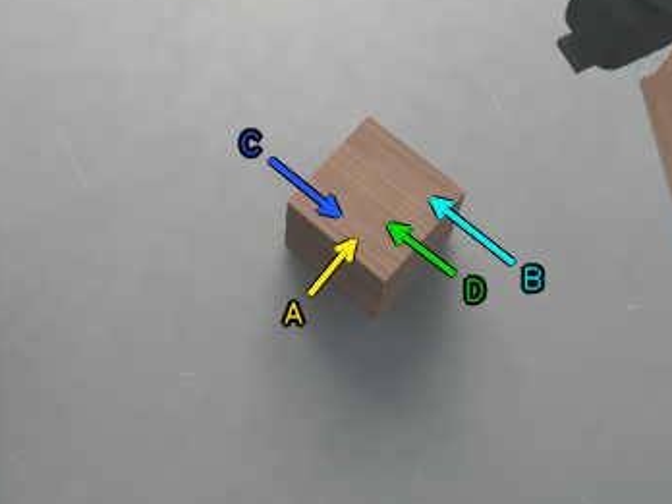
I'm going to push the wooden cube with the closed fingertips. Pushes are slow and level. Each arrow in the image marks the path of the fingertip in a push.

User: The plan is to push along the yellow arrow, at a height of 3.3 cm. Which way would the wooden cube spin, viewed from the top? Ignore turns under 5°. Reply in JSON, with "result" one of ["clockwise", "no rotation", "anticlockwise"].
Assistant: {"result": "no rotation"}
